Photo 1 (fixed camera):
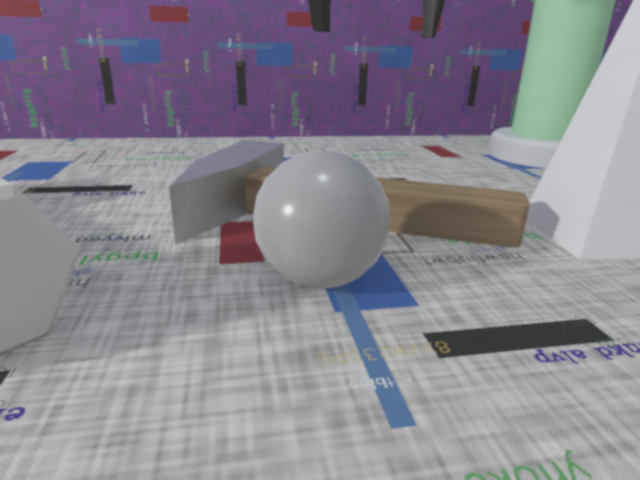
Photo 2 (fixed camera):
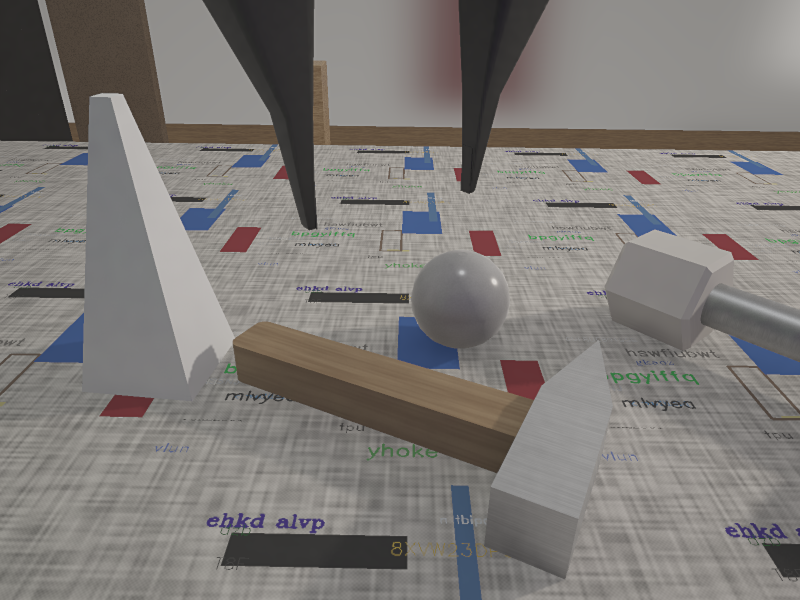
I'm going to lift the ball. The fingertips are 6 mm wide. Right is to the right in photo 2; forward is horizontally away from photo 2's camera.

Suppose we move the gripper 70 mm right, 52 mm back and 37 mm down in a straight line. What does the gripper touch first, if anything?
Nothing
